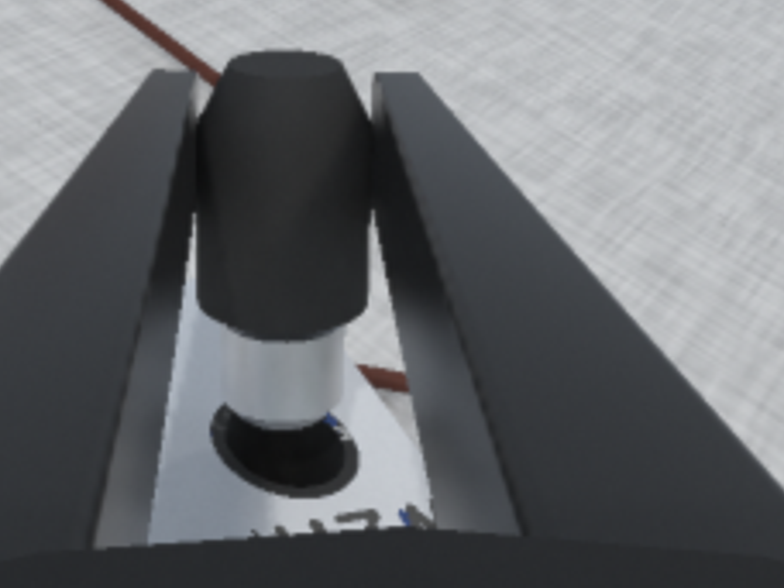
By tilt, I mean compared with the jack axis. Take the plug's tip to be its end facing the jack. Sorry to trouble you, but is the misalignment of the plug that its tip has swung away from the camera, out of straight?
No
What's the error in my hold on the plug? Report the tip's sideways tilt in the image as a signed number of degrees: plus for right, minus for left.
14.6°
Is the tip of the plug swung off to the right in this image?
Yes.
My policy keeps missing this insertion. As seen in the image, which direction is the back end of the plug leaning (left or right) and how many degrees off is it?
Left, 14.6 degrees
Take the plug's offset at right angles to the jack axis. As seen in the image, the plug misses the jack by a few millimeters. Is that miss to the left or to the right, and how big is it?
To the left, 1.7 mm
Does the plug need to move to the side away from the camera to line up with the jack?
Yes
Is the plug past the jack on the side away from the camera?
No
